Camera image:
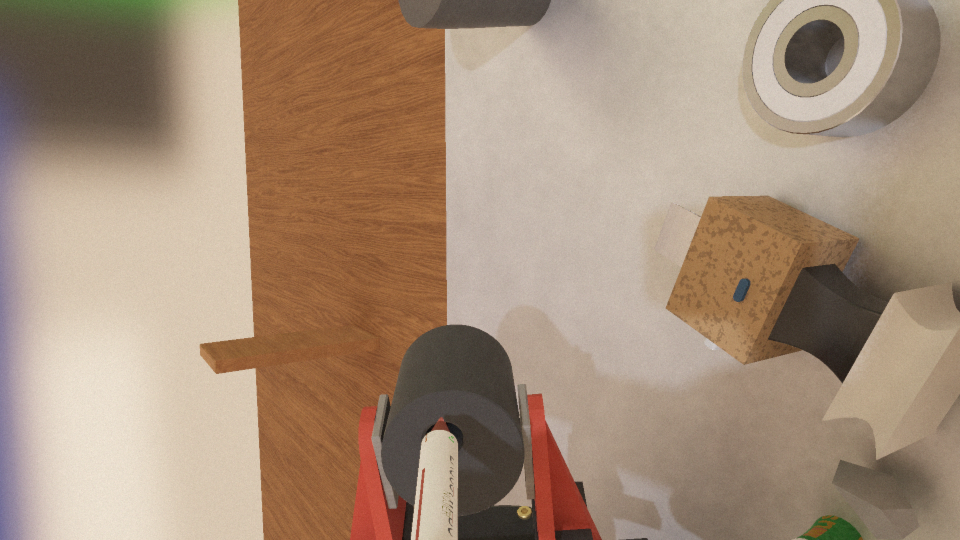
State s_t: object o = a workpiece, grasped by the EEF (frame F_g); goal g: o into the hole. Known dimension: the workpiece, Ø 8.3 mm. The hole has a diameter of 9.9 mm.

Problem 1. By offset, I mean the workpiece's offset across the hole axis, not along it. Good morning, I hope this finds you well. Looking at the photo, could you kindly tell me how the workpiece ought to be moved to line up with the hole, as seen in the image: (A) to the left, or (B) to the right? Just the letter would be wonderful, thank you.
B
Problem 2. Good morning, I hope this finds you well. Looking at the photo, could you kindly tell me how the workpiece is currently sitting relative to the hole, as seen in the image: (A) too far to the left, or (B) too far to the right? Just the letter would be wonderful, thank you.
A
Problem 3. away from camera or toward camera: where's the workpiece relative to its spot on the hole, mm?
toward camera, 8 mm
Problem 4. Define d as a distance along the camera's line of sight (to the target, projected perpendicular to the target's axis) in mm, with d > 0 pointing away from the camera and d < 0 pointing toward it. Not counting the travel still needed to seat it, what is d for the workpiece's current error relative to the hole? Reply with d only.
-8
